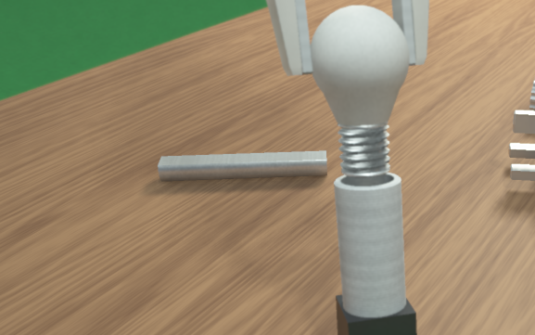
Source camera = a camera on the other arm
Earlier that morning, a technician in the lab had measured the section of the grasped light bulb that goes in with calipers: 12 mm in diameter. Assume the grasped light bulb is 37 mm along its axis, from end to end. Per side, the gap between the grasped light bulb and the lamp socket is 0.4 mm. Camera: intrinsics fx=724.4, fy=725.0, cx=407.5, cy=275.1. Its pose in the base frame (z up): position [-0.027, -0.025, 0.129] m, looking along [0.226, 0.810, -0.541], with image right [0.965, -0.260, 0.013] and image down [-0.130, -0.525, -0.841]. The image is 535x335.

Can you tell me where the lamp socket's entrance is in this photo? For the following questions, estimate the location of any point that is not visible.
[367, 179]
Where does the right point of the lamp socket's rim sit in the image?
[394, 177]
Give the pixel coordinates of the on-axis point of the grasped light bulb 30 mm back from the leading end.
[358, 38]
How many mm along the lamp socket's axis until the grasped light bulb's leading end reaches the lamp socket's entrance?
1.7 mm
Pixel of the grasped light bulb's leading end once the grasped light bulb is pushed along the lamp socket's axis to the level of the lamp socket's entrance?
[366, 178]
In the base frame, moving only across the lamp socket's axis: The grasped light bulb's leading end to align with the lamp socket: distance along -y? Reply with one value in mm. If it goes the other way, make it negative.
0.9
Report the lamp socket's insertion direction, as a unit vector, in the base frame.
[0.00, -0.19, -0.98]
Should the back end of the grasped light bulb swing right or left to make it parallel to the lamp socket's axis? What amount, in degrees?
0°
